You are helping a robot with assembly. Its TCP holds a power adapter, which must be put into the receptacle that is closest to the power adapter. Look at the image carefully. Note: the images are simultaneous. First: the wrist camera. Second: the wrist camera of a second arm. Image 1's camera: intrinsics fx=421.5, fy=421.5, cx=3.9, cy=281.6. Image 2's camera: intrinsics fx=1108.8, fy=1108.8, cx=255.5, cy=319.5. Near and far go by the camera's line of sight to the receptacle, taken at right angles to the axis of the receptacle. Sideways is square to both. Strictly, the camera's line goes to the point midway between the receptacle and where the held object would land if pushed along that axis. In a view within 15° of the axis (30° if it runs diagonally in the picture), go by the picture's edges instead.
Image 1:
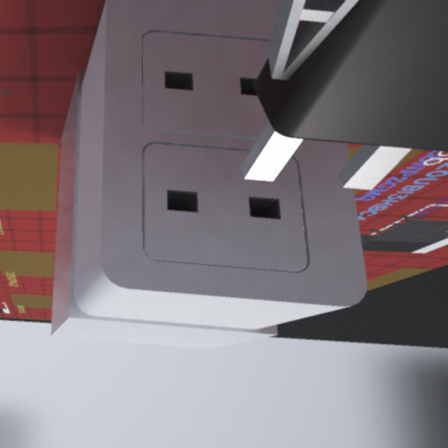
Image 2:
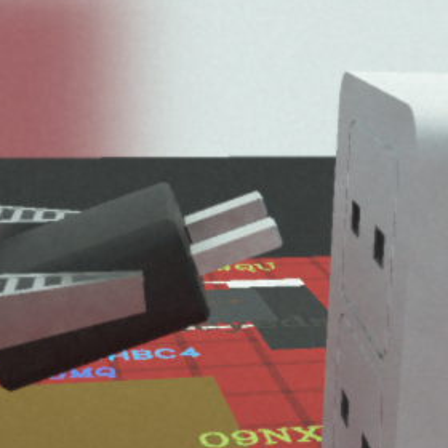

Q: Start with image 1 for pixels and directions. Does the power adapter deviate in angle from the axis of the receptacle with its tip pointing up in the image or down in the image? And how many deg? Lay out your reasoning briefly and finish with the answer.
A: Tip at [303, 179]
30 mm back along its center line: [412, 43]
If it were straight, that would be at [435, 88]
The difference has a component of 51.1 px up in the image
At about 6.27 px/mm, that's 51.1 / 6.27 = 8.1 mm
Its rear end leans asin(8.1 / 30) = 16° that way, so its tip points down in the image
So: 16° down

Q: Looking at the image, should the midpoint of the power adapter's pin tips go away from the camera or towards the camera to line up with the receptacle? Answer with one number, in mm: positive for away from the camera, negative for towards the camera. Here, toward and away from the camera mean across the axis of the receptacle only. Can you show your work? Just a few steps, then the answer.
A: Image 1: tip at [303, 179], receptacle at [223, 204]
Image 2: tip at [270, 216], receptacle at [366, 232]
Let g be the gap along the axis, d the offset away from image 1's camera, and s the offset downward in image 1
s ≈ 6.9 mm
In image 1 it looks 15.2 mm out along the axis: 0.6 g + 0.8 d - 0.04 s = 15.2
In image 2 it looks 17.7 mm out along the axis: 0.98 g + 0.17 d + 0.09 s = 17.7
Solving: g = 16.2 mm, d = 7.2 mm
So: -7.2

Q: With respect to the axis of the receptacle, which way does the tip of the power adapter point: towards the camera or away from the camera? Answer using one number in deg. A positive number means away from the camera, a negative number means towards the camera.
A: -14

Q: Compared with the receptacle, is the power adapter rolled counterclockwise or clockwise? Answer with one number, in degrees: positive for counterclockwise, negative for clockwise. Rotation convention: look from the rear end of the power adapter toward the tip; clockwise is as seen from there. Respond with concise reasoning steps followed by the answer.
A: Across its tip, its midline runs from [241, 174] to [366, 185]
Matched to the receptacle, that would run from [241, 175] to [365, 184]
So it's rolled about 1° clockwise
So: -1

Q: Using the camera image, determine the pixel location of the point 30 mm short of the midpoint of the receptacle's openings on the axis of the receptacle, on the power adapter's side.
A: [302, 138]

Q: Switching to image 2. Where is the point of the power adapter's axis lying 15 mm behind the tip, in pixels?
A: [193, 243]

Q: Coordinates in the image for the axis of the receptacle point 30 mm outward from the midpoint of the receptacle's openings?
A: [197, 231]

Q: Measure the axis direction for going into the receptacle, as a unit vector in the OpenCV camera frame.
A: [1.00, 0.00, 0.10]

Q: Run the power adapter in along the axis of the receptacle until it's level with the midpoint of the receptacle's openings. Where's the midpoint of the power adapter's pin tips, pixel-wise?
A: [356, 217]

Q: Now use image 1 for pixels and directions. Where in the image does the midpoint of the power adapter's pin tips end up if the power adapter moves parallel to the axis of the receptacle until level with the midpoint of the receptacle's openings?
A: [260, 209]

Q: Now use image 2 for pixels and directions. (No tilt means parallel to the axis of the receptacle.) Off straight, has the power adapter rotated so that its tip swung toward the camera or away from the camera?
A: Toward the camera

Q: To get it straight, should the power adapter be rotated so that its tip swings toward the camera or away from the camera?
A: Away from the camera
